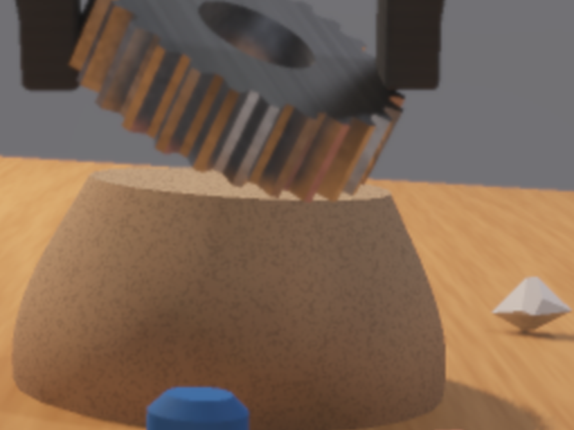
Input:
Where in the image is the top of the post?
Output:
[199, 393]

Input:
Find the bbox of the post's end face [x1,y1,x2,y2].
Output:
[165, 386, 233, 400]

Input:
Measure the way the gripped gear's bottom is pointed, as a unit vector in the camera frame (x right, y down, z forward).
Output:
[-0.45, 0.80, 0.40]

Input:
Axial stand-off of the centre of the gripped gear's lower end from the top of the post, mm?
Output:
33 mm

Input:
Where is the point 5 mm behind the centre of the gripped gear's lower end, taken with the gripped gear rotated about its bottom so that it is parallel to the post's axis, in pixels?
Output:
[224, 64]

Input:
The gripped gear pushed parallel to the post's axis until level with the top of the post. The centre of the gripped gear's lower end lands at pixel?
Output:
[206, 393]

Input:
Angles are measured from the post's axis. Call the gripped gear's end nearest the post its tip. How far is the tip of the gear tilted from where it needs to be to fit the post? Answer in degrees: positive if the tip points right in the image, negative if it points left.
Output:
-20°

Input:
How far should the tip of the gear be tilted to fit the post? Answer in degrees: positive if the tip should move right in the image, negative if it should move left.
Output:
+20°

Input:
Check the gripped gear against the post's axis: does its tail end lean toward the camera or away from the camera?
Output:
toward

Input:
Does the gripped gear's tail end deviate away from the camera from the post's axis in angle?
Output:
no

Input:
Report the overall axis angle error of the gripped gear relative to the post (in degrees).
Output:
29°
